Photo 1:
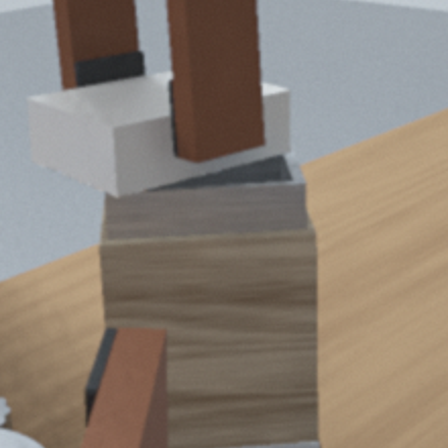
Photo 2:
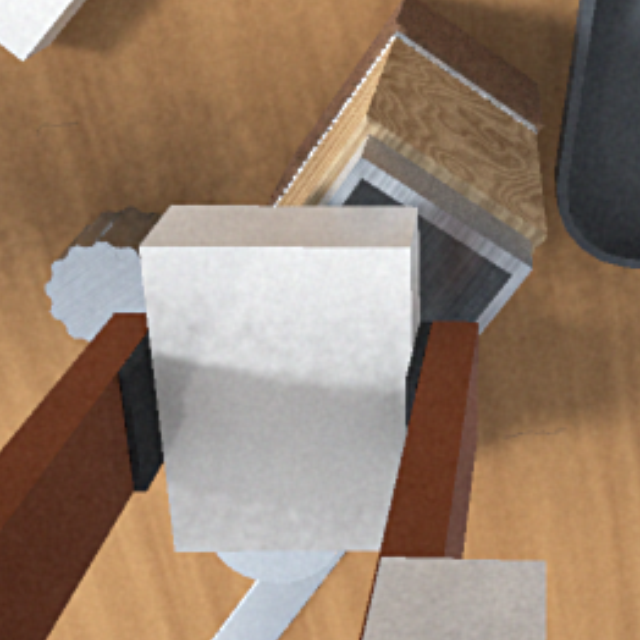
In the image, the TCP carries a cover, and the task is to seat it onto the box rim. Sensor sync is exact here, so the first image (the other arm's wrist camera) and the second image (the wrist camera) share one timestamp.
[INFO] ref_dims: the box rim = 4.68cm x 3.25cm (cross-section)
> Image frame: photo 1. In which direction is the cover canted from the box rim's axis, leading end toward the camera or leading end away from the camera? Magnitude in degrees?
Toward, 1°
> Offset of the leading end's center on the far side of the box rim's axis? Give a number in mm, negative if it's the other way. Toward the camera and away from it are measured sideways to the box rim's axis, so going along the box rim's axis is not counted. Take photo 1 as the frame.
+5.1
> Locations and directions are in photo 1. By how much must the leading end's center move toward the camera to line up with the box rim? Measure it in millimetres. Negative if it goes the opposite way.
+5.1
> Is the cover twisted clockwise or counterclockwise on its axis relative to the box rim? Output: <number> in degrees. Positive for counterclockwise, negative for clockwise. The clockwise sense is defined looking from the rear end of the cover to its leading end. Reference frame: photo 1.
+35
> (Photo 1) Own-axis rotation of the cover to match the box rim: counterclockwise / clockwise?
Clockwise
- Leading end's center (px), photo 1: (162, 157)
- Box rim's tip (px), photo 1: (203, 167)
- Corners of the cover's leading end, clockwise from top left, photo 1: (32, 162), (199, 124), (290, 152), (117, 198)
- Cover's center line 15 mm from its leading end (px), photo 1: (160, 98)
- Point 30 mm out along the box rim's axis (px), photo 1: (198, 46)
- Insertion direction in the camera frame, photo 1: [0.01, 0.94, 0.33]
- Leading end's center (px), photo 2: (304, 354)
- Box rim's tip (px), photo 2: (366, 322)
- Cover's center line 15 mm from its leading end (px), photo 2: (287, 403)
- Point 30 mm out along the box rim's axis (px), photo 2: (341, 427)
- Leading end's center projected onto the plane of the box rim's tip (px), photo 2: (306, 350)
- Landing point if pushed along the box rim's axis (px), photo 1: (163, 162)
